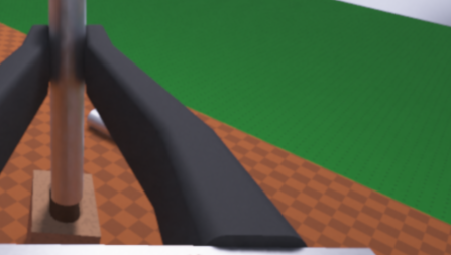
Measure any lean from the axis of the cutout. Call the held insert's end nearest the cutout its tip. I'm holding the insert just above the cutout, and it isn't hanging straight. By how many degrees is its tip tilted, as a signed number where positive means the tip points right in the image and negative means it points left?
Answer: 7°
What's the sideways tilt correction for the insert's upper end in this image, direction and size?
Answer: Right, 7°
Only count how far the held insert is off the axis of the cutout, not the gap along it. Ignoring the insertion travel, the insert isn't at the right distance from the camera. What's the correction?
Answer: Move it farther from the camera.
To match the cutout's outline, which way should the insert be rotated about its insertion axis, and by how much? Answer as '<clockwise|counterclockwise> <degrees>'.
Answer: counterclockwise 3
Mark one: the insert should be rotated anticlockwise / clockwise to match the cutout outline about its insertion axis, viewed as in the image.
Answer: anticlockwise
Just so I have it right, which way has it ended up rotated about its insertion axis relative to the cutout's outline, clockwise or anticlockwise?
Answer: Clockwise
